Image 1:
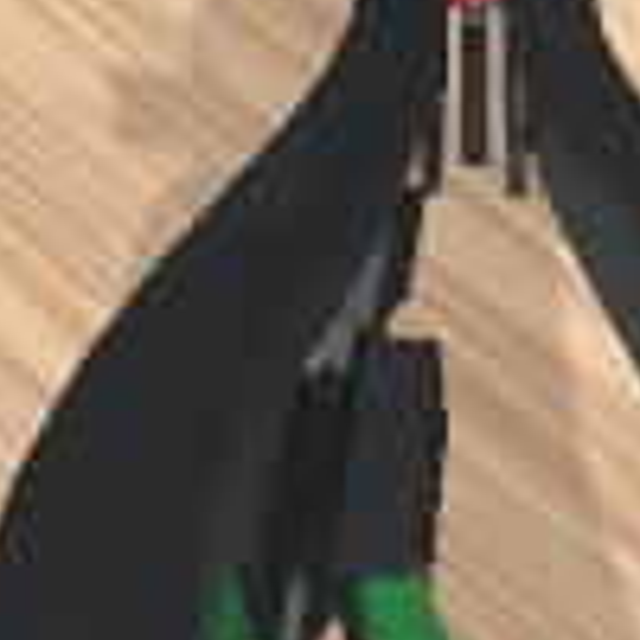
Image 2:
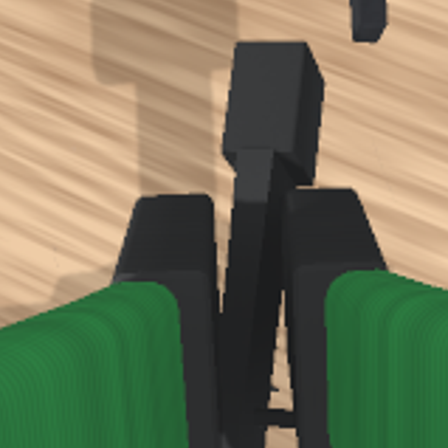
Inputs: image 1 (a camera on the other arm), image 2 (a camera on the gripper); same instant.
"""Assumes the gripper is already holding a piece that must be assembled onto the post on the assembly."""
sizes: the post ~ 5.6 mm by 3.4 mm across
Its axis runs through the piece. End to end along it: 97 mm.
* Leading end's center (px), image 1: (380, 190)
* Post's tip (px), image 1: (474, 158)
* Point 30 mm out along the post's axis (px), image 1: (472, 392)
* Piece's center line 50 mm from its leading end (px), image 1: (307, 588)
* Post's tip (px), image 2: (370, 35)
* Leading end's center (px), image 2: (281, 61)
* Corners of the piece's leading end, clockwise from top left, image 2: (234, 39), (307, 39), (326, 82), (258, 82)
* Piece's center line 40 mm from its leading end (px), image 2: (241, 396)
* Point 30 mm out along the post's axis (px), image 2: (386, 280)
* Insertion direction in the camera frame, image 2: [-0.06, -0.99, 0.16]
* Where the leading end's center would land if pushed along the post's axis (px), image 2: (280, 32)
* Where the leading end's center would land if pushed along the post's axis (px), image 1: (380, 161)
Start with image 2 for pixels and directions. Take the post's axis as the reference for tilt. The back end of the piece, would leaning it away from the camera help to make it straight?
Yes
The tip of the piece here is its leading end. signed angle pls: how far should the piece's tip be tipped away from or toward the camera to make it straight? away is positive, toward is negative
-7°
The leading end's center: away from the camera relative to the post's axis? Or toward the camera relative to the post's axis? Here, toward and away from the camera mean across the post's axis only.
Toward
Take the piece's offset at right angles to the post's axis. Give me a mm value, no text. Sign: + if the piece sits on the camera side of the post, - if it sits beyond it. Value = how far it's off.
2.9
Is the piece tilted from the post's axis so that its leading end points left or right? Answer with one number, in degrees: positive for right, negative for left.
9
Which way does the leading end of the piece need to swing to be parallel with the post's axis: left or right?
Left
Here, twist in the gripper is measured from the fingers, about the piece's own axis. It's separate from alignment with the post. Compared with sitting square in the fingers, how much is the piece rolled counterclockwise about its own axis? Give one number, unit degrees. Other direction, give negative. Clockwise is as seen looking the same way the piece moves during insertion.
14
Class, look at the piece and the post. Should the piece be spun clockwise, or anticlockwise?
clockwise
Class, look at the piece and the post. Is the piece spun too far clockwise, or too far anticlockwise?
anticlockwise
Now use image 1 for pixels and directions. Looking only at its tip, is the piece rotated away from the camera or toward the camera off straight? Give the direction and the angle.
Away from the camera, 5°
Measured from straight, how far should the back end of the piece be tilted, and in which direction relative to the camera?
5°, away from the camera
